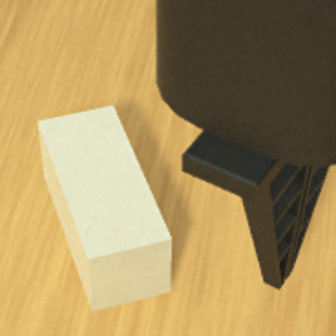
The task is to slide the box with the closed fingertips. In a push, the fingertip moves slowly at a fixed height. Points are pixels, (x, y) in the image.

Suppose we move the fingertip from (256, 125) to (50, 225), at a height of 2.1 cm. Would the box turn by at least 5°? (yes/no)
yes
